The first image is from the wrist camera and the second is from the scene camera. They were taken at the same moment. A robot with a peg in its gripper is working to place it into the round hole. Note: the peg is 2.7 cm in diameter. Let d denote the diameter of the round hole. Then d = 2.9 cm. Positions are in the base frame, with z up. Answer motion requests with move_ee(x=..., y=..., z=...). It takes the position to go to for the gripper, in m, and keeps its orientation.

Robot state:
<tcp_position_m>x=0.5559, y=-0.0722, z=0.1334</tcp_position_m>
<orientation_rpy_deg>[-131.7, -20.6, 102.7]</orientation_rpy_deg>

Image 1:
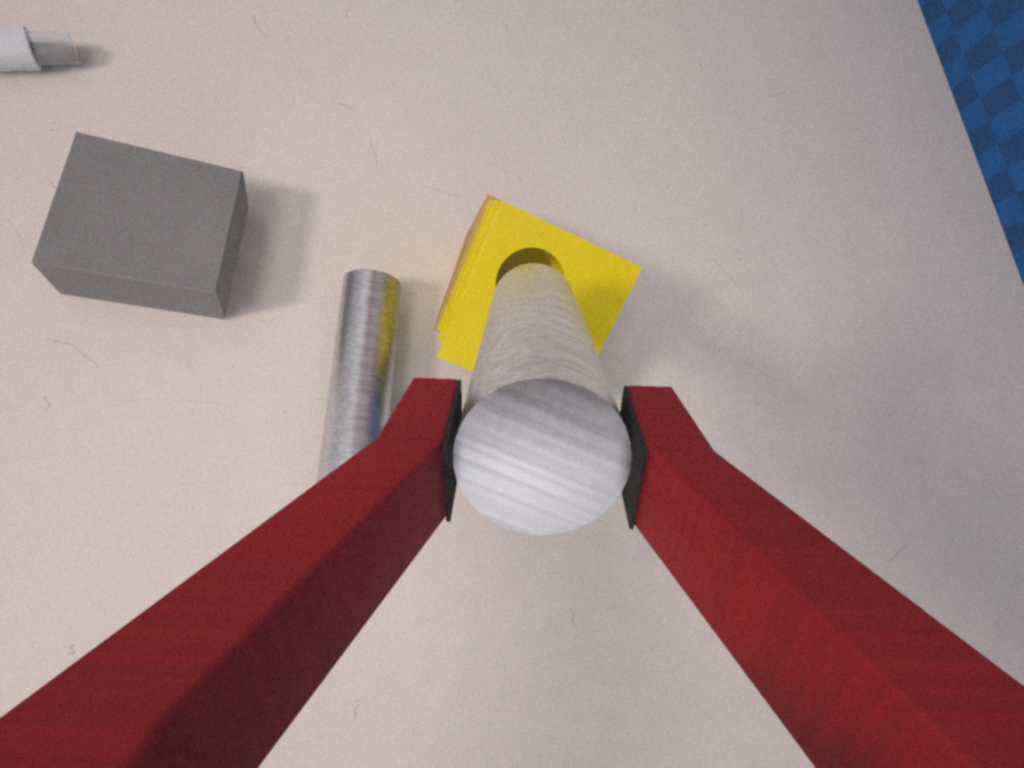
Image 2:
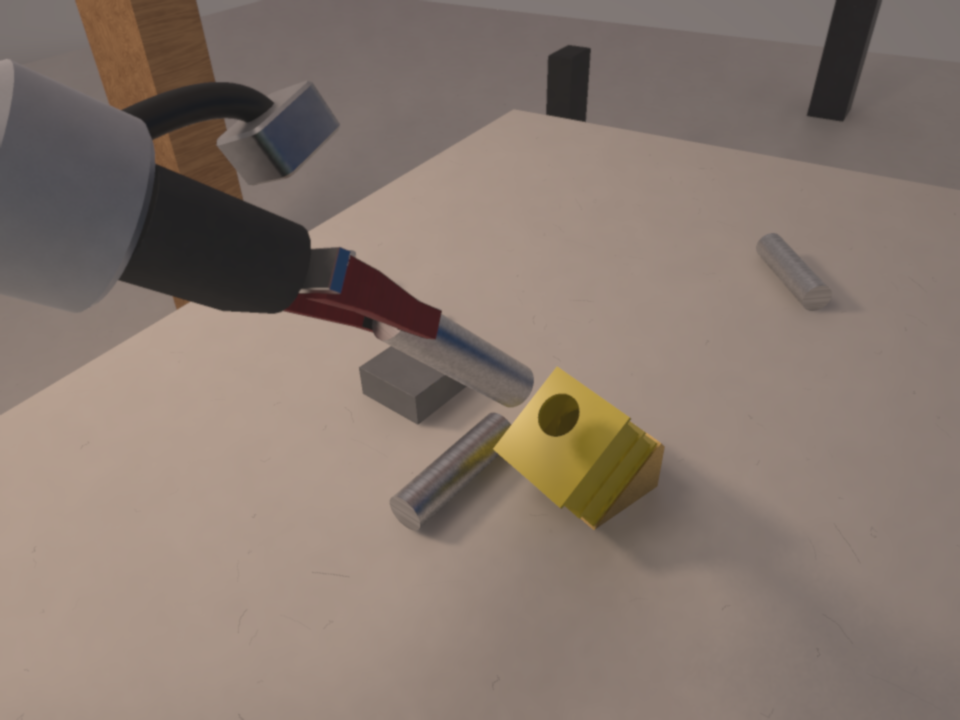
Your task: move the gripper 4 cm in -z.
move_ee(x=0.5559, y=-0.0722, z=0.0934)
